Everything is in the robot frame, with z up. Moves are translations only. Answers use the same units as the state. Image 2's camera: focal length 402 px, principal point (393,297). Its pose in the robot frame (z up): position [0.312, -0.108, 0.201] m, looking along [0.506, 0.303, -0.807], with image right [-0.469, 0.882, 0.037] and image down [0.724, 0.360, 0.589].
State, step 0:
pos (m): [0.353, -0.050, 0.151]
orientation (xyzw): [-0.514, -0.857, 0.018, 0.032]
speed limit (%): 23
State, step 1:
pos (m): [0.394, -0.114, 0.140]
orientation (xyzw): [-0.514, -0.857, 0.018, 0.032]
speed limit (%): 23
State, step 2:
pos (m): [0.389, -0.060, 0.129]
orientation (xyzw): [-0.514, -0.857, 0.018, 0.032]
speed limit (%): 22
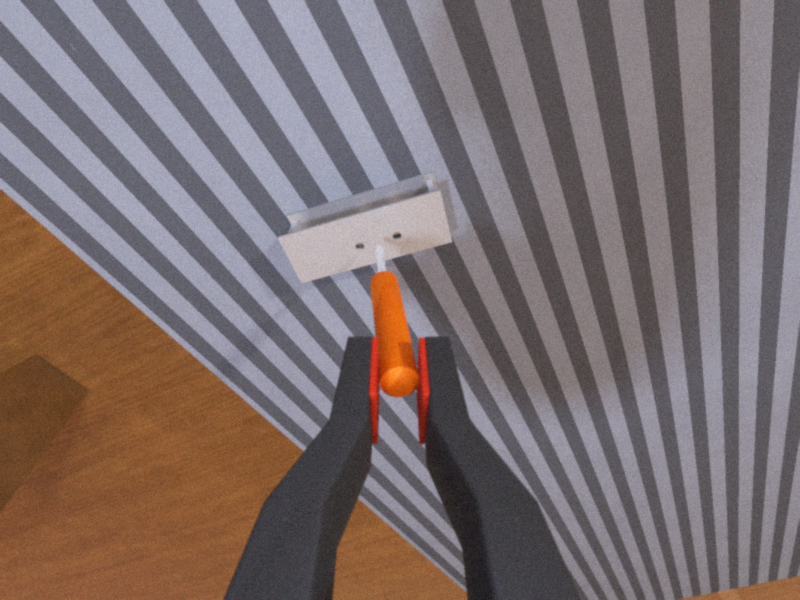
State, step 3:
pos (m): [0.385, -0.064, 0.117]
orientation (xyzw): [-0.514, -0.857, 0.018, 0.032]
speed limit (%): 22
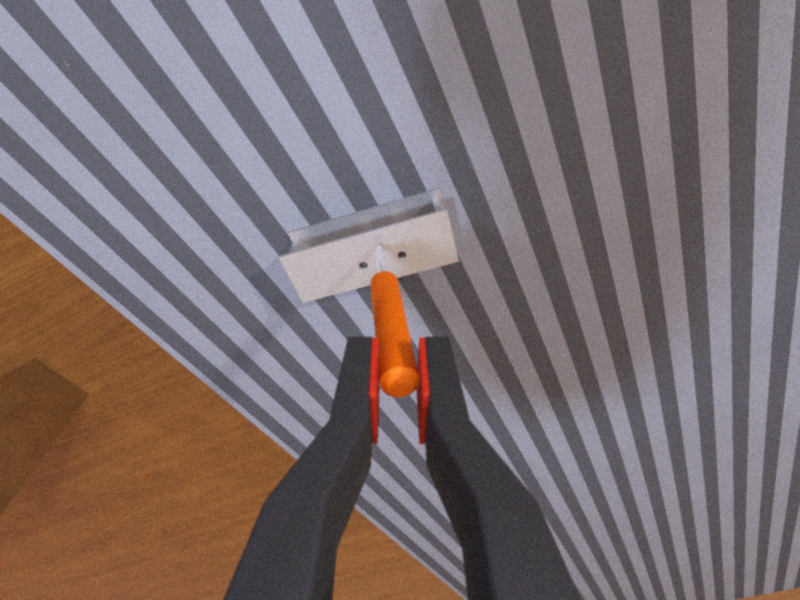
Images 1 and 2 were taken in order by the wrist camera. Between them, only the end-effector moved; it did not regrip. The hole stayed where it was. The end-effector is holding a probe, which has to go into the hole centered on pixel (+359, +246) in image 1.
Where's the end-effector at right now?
[0.385, -0.064, 0.117]
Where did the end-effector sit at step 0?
[0.353, -0.050, 0.151]
